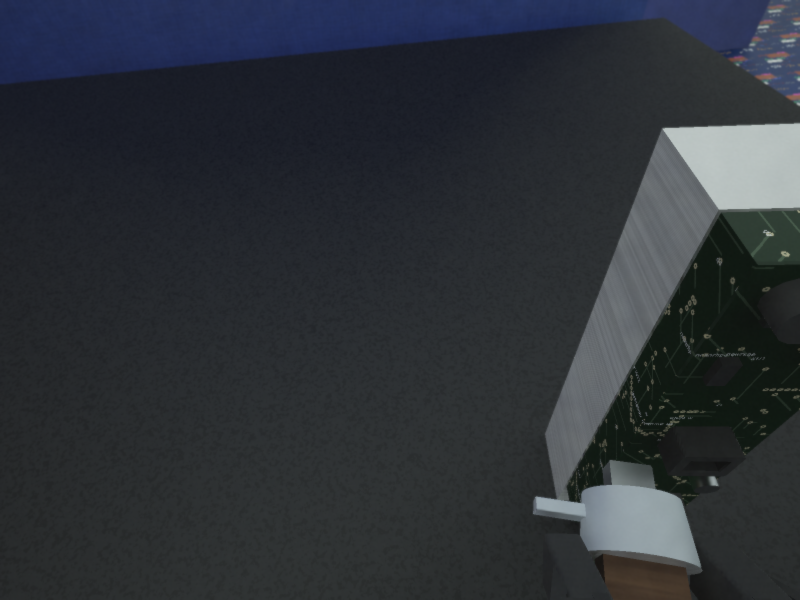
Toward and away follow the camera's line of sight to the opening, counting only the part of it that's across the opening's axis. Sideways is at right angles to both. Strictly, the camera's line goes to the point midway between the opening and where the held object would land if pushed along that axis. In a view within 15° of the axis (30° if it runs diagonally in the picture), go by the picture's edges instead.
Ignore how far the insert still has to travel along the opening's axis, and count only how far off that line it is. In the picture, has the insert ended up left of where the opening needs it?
Yes
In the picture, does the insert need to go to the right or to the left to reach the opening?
It needs to go to the right.
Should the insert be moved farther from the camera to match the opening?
Yes
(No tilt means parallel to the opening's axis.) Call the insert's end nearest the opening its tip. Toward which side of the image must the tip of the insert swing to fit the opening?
Left
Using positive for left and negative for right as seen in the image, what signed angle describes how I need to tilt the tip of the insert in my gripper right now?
9°
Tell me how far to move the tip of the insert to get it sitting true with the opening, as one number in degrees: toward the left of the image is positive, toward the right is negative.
9°
